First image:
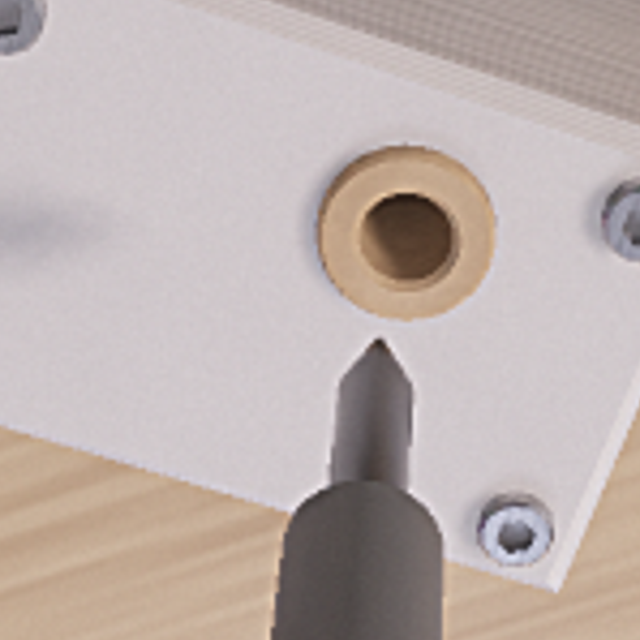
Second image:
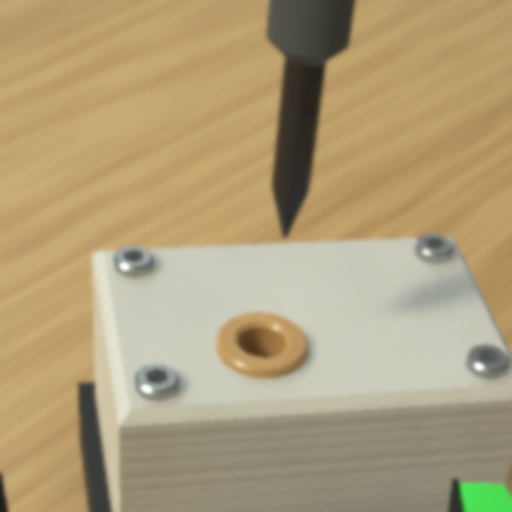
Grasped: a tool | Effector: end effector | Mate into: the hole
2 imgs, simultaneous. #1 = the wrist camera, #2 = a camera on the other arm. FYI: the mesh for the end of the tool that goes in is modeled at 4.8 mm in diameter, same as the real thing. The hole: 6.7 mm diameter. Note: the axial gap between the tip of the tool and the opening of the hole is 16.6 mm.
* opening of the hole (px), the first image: (405, 240)
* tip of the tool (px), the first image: (379, 341)
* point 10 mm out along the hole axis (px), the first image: (401, 304)
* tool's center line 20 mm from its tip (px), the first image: (367, 498)
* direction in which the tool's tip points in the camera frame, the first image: [0.03, -0.63, 0.78]
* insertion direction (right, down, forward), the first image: [0.02, -0.63, 0.78]
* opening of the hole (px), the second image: (262, 339)
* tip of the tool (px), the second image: (284, 236)
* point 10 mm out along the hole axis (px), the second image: (269, 279)
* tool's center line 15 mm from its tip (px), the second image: (297, 128)
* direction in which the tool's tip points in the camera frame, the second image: [-0.08, 0.68, 0.73]
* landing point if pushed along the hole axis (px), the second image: (272, 339)
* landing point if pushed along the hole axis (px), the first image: (387, 233)
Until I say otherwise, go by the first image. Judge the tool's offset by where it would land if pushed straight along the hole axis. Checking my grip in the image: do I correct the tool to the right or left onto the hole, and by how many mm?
Right, 1.3 mm
